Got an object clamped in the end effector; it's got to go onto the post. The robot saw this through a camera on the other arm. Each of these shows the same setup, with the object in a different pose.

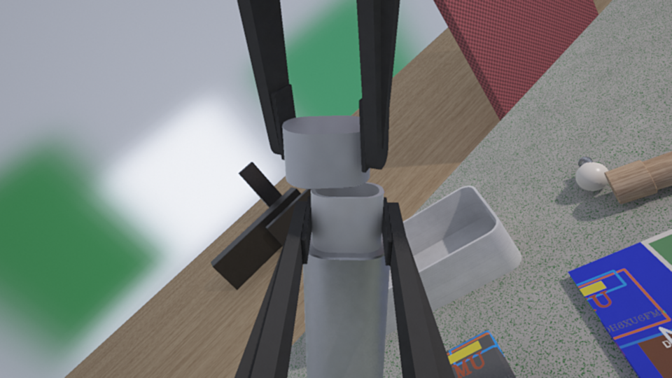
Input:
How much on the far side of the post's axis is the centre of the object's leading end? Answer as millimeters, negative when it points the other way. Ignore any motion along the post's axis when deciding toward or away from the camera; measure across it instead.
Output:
4.3

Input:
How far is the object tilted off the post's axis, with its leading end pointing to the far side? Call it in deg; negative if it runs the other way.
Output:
6

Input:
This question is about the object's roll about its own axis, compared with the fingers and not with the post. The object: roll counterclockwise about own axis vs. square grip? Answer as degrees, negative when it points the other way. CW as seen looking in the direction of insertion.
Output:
31
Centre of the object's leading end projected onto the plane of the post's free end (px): (327, 185)

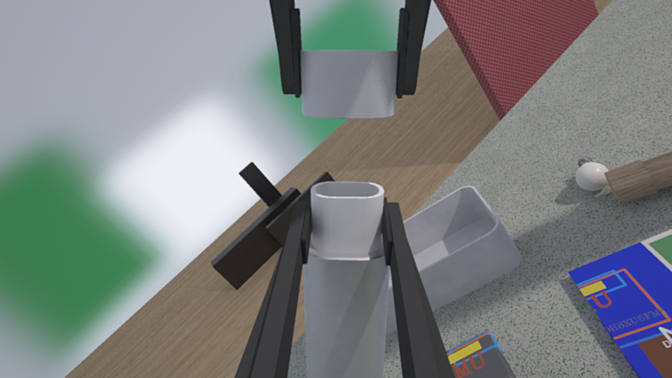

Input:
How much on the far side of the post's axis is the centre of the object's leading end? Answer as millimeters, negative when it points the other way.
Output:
0.0

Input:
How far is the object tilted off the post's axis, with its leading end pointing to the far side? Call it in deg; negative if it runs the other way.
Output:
0

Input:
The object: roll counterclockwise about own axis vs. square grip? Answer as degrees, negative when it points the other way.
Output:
0
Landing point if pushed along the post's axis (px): (347, 189)
